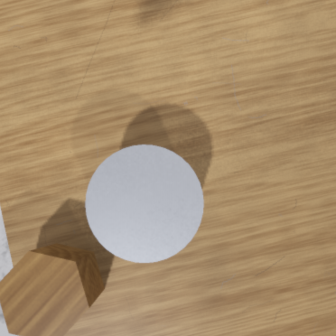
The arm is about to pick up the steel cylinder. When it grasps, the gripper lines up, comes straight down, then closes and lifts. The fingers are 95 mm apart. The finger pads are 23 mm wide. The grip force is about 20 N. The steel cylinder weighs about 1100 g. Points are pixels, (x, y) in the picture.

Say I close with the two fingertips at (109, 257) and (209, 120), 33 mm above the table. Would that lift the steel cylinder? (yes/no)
yes
